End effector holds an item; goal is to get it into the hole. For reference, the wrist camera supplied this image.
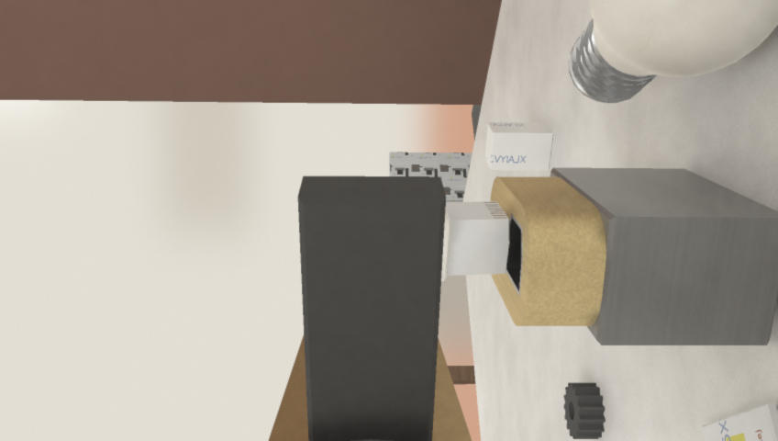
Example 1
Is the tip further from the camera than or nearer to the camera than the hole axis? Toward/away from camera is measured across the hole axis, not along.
further
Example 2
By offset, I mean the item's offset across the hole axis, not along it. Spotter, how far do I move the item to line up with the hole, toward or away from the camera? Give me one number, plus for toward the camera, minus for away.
+8.4 mm
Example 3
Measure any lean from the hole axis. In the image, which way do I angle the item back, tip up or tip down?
Tip down
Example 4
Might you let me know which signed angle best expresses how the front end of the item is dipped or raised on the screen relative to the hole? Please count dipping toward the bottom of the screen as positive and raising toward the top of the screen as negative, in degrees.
-2°
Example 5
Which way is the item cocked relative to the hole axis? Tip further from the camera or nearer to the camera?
further
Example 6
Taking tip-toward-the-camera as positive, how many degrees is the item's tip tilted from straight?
-6 degrees
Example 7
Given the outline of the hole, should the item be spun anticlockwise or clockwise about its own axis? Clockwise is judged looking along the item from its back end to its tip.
anticlockwise
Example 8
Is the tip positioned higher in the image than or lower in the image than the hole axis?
higher
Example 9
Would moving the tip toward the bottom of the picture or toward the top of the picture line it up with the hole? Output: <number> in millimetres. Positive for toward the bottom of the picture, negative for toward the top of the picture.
+4.4
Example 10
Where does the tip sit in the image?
(500, 234)
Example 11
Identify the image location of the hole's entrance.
(514, 251)
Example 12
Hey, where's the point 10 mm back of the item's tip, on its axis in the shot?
(464, 235)
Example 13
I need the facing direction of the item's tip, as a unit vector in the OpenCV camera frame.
[0.99, -0.02, 0.13]
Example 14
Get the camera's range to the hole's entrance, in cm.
17.3 cm
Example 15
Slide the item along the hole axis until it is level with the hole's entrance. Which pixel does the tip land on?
(507, 234)
